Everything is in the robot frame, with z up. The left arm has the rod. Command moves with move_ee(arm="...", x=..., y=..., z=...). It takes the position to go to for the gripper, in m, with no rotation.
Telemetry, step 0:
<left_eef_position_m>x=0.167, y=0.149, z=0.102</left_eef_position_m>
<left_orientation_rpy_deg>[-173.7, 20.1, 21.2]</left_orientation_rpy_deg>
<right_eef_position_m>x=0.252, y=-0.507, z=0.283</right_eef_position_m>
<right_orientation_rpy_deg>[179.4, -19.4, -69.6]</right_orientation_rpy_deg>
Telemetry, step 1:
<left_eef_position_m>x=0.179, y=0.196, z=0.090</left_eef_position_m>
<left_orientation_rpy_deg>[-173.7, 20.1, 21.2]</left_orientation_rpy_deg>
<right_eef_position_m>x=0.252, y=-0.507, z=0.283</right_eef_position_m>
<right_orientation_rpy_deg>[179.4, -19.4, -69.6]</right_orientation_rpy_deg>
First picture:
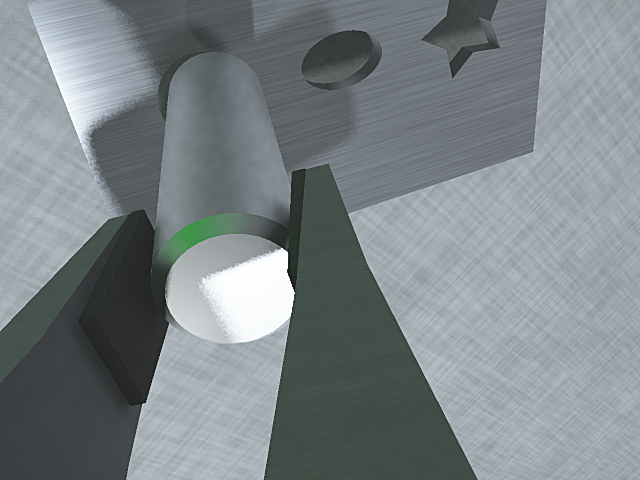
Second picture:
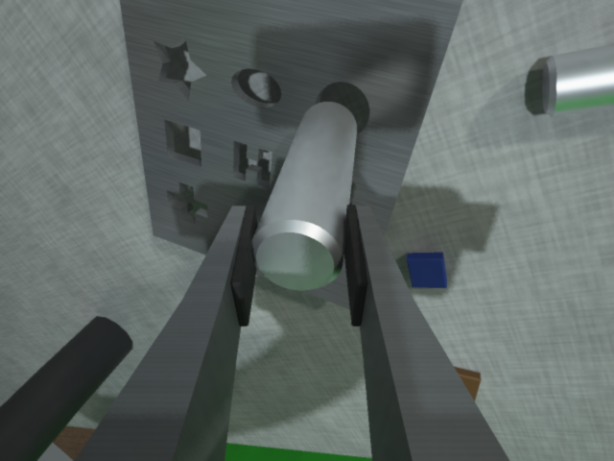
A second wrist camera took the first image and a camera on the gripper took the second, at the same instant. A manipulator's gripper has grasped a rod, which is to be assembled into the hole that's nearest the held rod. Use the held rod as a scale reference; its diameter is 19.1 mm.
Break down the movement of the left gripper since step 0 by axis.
x=0.012, y=0.047, z=-0.012
